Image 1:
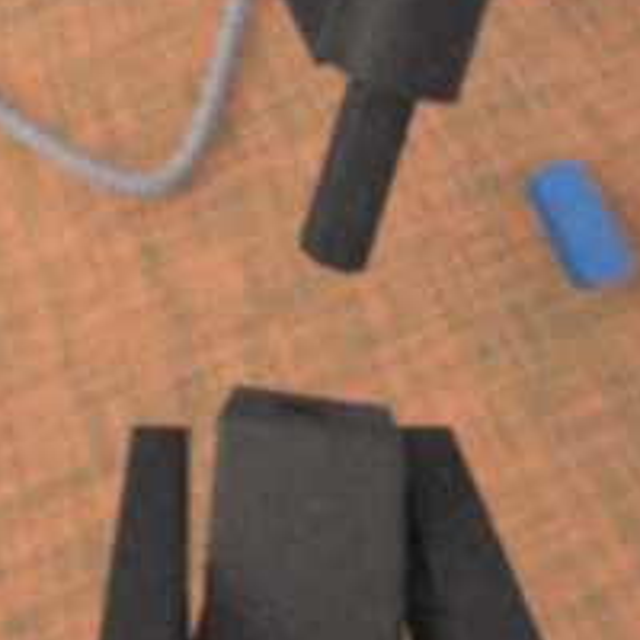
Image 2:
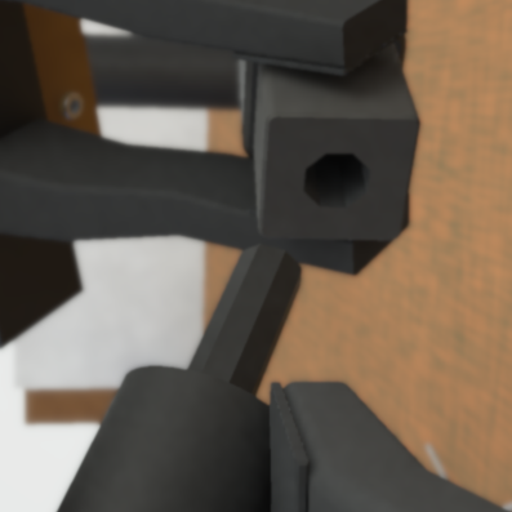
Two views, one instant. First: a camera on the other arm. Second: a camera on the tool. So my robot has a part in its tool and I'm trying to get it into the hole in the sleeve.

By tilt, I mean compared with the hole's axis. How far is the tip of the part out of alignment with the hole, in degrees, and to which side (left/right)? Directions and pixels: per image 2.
23 degrees, right
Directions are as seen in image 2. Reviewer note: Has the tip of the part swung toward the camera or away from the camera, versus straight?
The tip has swung 11° toward the camera.
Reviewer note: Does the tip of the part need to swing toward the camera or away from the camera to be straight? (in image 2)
The tip needs to swing 11° away from the camera.
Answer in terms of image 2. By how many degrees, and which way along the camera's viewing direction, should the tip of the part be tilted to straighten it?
11° away from the camera
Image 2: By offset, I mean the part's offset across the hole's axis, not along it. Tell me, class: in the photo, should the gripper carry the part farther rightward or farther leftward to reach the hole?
It should carry it farther rightward.
